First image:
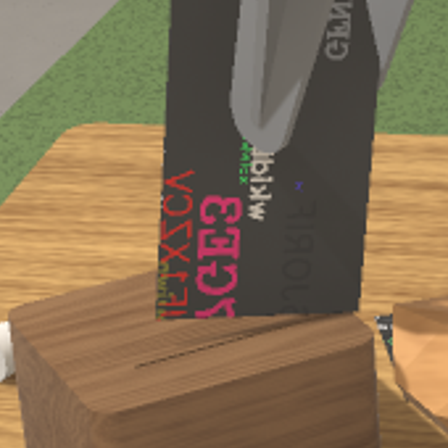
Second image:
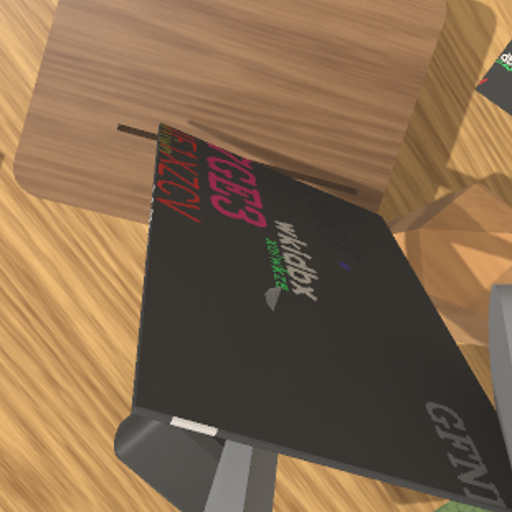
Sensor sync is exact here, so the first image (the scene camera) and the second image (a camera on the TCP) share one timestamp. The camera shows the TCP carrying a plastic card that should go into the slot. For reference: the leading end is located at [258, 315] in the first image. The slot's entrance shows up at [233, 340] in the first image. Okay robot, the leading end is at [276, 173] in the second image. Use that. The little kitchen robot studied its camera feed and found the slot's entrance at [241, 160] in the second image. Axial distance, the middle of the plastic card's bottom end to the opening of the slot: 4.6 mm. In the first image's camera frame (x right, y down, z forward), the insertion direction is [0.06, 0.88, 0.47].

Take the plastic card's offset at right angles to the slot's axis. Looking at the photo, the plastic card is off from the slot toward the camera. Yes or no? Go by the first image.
No
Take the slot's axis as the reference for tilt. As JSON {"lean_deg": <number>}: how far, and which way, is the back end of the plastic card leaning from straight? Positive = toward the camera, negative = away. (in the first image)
{"lean_deg": -3}
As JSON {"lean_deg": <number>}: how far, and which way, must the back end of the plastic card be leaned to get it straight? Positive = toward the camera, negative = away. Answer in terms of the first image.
{"lean_deg": 3}
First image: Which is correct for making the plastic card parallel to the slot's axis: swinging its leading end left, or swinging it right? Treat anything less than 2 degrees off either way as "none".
Right
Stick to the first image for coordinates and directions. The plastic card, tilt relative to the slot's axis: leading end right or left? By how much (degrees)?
Left, 8 degrees
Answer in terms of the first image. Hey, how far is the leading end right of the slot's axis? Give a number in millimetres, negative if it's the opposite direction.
+6.9
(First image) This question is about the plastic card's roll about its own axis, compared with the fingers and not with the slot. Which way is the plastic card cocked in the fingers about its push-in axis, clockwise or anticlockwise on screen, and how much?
clockwise, 31°
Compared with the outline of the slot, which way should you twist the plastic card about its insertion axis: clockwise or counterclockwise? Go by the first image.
Twist it counterclockwise.
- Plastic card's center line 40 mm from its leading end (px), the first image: [267, 169]
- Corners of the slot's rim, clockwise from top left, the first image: [136, 365], [324, 314], [327, 316], [139, 367]
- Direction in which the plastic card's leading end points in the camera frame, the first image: [-0.07, 0.91, 0.42]
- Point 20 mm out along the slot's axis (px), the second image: [234, 193]
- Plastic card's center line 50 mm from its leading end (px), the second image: [315, 296]
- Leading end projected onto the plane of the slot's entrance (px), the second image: [277, 166]
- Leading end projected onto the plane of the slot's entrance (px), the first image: [259, 331]
